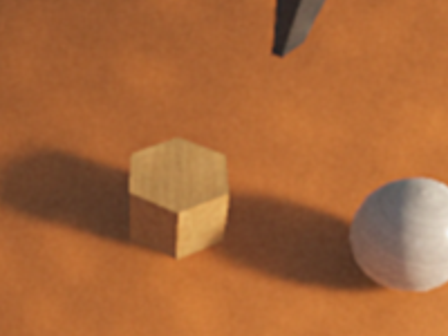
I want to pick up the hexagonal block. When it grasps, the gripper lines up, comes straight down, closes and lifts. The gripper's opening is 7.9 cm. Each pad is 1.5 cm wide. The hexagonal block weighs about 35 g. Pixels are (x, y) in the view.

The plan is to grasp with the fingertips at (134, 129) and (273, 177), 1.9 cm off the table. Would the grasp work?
No
